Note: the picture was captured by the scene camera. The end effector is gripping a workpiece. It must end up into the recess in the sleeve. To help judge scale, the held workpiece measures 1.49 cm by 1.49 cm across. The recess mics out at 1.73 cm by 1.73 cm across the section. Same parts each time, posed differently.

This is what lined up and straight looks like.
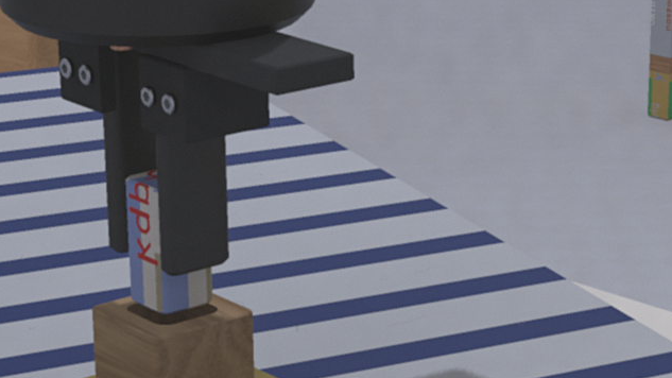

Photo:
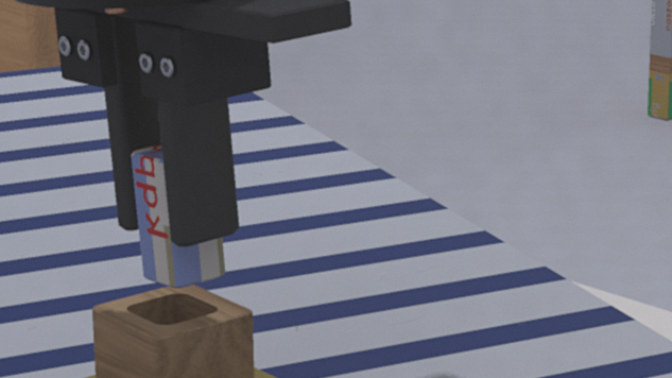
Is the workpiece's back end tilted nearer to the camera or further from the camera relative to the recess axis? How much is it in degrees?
3 degrees further

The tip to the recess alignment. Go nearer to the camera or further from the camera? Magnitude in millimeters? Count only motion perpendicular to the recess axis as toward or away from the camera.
4.8 mm further

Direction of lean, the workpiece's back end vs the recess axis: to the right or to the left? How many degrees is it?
3 degrees left

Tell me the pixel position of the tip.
(184, 276)

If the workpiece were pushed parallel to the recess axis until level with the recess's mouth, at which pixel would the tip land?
(186, 315)

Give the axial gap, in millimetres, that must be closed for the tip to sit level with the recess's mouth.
9.6 mm

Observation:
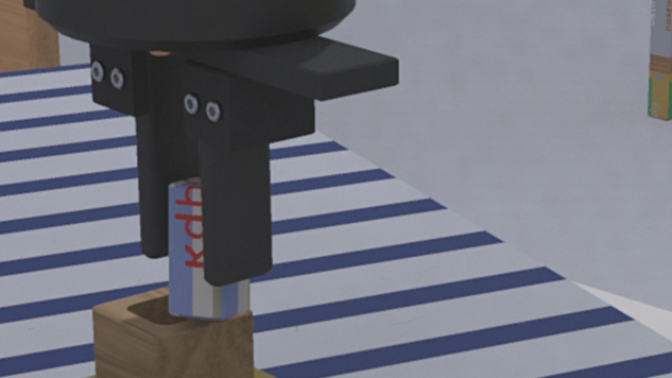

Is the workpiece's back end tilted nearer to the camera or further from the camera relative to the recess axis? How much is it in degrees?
9 degrees further

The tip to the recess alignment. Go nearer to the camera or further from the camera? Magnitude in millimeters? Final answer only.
12.5 mm further

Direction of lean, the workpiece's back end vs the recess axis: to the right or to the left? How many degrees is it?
2 degrees right

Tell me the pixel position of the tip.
(209, 312)

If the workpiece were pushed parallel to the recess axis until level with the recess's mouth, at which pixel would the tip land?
(210, 326)

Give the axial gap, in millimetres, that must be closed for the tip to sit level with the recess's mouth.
3.4 mm

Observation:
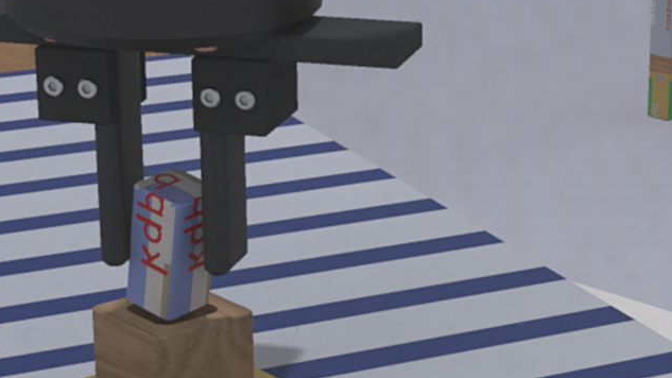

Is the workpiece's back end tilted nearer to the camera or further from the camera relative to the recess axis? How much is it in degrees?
10 degrees nearer

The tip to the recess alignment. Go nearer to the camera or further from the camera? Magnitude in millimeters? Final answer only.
1.8 mm further

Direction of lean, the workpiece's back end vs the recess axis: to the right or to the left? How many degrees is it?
6 degrees right

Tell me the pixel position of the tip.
(167, 301)

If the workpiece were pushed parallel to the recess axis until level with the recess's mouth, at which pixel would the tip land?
(168, 311)

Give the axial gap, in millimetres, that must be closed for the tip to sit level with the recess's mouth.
2.6 mm

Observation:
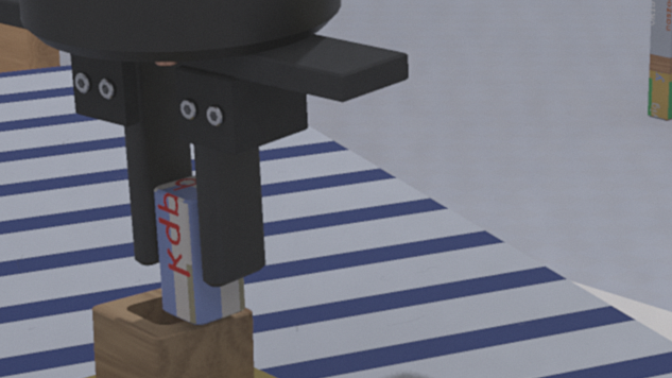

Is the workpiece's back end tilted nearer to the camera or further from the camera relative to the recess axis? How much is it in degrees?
2 degrees nearer

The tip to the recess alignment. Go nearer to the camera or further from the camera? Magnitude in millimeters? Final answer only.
8.2 mm further

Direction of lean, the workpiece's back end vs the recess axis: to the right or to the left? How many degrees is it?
2 degrees left

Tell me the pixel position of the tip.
(204, 310)

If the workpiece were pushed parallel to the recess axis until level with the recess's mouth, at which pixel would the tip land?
(204, 319)

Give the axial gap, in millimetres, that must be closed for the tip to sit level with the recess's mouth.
2.4 mm

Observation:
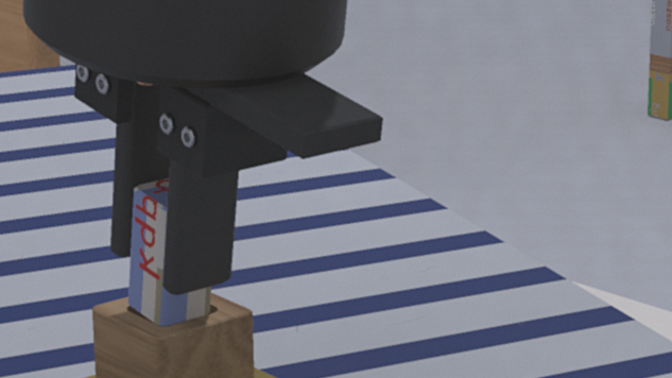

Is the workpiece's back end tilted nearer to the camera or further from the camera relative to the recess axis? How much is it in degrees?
8 degrees nearer

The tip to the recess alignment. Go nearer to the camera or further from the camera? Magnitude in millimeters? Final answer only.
3.4 mm further

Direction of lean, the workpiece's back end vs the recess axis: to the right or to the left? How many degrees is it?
5 degrees right

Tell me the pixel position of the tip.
(168, 309)

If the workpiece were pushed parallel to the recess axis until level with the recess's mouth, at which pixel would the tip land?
(168, 314)

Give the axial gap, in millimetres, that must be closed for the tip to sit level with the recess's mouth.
1.2 mm

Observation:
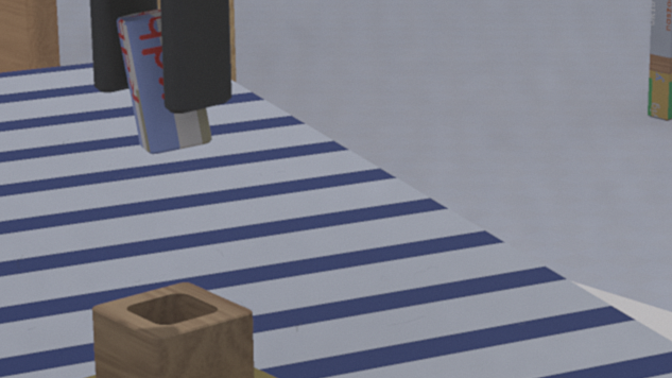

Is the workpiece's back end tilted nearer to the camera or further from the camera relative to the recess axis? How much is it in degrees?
6 degrees further

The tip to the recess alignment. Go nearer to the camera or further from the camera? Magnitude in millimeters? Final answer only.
2.2 mm further

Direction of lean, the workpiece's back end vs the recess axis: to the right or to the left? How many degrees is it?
8 degrees left

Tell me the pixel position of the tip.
(176, 144)

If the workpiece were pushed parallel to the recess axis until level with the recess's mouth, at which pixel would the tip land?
(182, 311)

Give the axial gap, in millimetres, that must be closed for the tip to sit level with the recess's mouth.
40.7 mm
